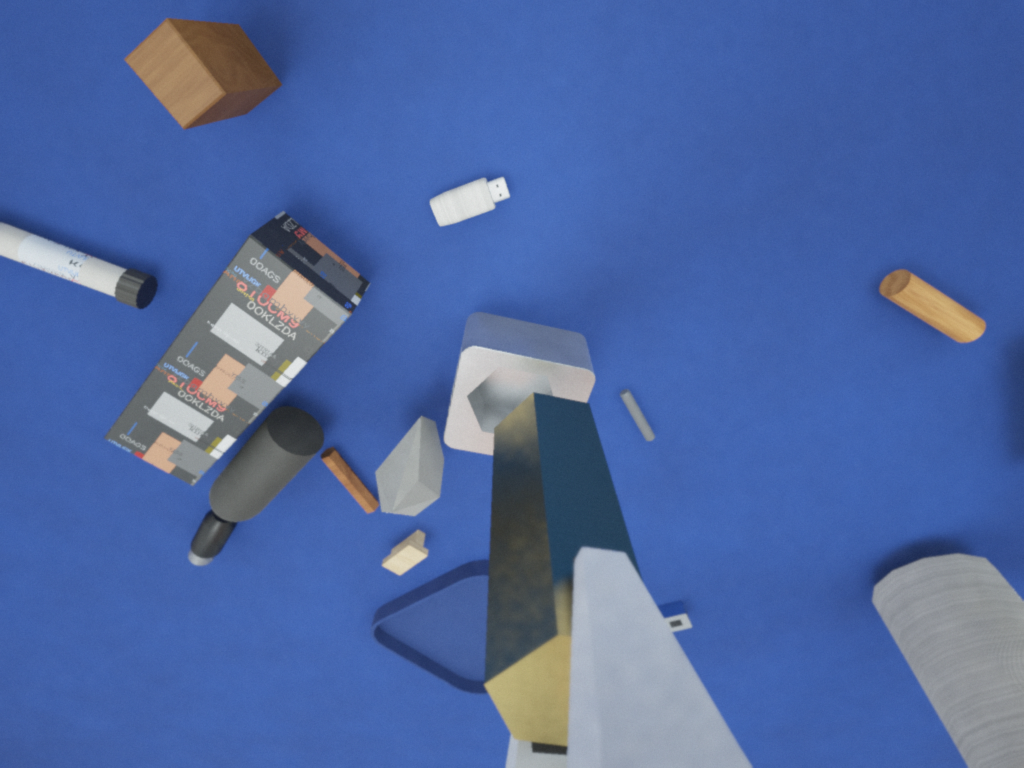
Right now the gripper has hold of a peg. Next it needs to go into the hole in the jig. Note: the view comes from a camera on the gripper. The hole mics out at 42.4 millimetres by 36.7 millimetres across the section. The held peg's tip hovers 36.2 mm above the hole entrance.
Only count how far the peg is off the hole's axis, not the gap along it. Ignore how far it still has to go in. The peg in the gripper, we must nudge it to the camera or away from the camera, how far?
Away from the camera, 11 mm.

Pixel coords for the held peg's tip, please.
(548, 438)

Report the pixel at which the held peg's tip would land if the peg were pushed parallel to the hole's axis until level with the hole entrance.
(543, 383)

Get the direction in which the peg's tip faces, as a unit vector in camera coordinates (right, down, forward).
[0.00, -0.46, 0.89]

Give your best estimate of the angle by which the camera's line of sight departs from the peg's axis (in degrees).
34

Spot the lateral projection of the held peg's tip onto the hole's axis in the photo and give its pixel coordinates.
(513, 461)

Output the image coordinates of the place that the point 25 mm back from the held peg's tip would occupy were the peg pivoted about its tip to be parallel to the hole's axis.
(552, 488)

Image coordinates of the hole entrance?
(513, 405)

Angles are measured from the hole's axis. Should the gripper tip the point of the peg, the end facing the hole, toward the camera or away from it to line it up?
Toward the camera

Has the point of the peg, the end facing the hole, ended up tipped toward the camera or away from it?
Away from it

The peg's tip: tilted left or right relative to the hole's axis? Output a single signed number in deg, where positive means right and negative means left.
-1
